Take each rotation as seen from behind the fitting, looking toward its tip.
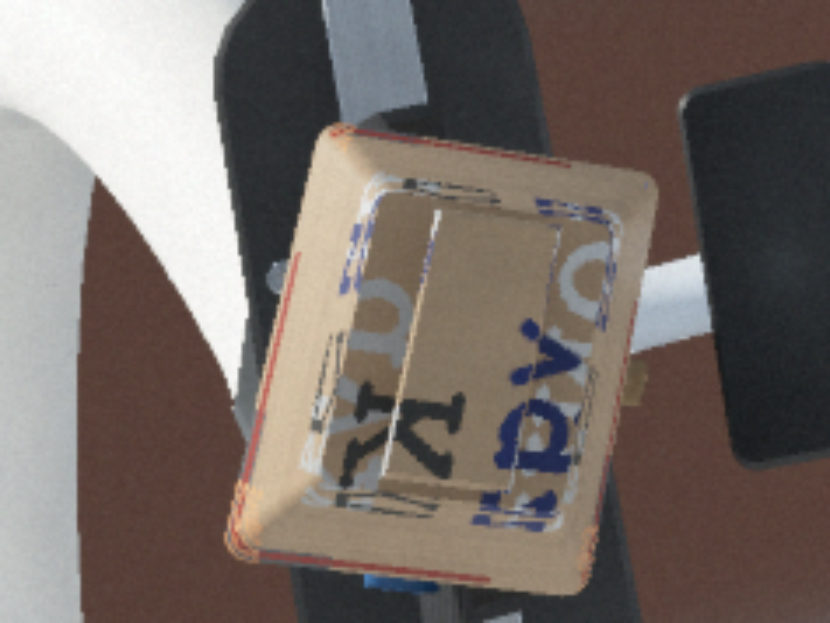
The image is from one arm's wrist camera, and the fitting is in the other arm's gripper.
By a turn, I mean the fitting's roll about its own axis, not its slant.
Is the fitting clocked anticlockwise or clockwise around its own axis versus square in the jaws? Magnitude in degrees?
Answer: 22° anticlockwise
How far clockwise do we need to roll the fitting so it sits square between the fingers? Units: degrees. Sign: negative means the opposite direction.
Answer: 22
